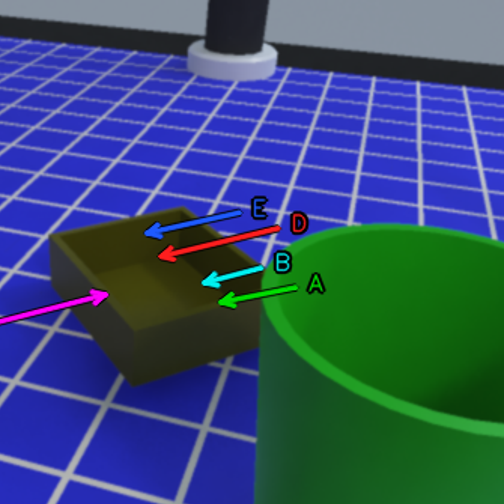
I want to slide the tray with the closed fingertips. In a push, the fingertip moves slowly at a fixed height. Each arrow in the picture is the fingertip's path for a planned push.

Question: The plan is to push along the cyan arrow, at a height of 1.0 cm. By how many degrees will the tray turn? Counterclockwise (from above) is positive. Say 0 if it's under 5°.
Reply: 0
